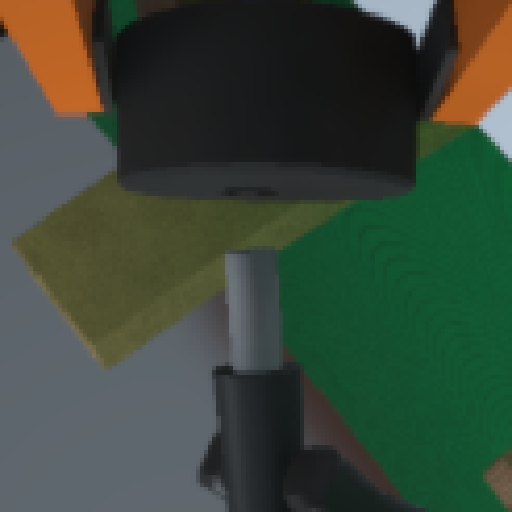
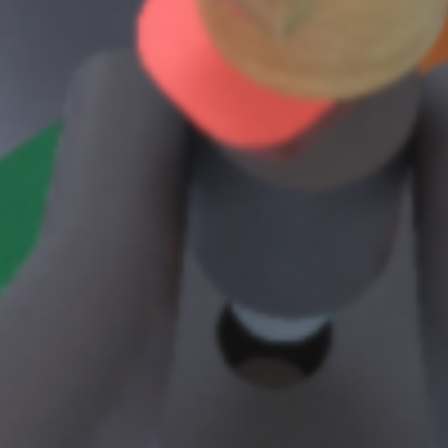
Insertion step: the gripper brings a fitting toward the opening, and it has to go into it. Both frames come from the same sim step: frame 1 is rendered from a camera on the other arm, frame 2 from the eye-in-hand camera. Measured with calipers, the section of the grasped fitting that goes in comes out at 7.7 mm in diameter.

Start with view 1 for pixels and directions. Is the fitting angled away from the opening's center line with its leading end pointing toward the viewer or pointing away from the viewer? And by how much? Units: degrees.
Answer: toward, 5°

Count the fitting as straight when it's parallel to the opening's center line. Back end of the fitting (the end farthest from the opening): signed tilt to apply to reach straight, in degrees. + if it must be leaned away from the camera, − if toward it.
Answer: -5°

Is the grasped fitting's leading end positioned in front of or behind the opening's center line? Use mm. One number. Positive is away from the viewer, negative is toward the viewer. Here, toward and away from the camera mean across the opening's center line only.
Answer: -0.2

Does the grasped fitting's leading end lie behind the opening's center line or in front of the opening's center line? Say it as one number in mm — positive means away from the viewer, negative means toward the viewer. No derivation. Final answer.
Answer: -0.2

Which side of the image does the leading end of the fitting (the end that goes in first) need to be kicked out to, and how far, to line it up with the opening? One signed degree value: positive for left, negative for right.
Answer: -4°
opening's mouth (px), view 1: [249, 192]
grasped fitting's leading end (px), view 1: [250, 249]
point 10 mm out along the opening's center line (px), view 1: [249, 258]
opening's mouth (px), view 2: [274, 332]
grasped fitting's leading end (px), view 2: [282, 291]
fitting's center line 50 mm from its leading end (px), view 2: [316, 19]
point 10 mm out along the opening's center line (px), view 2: [280, 284]
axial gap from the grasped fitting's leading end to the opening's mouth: 8.7 mm
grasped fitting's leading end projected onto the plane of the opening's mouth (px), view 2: [277, 332]
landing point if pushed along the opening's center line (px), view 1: [250, 192]
